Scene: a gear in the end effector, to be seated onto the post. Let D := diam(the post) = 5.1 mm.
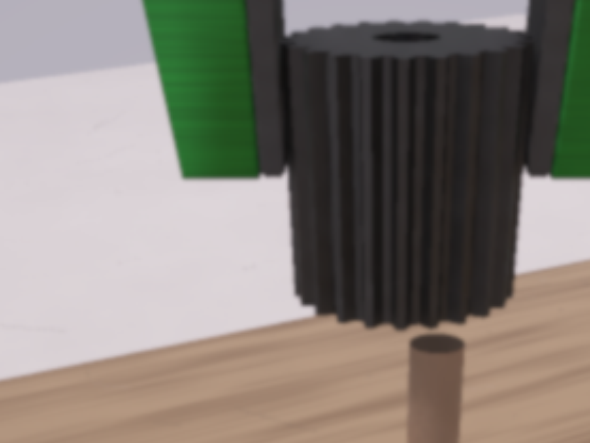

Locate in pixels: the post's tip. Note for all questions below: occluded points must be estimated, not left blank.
(437, 343)
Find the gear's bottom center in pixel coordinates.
(403, 288)
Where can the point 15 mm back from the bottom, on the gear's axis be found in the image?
(405, 104)
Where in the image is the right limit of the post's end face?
(465, 343)
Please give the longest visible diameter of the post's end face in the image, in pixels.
56 px
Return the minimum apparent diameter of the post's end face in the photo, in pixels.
21 px
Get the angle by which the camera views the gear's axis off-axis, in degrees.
70.2°
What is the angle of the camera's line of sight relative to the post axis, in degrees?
68.9°
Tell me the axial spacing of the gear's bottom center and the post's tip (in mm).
4.5 mm
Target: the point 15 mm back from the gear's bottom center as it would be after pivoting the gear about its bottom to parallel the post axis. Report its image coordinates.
(407, 103)
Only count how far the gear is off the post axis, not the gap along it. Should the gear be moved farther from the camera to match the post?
No
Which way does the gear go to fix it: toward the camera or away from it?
Toward the camera, 1.4 mm.
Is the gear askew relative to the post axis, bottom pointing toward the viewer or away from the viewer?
away
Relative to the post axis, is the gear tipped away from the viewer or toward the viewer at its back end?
toward
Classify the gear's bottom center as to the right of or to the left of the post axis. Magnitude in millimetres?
left, 3.2 mm
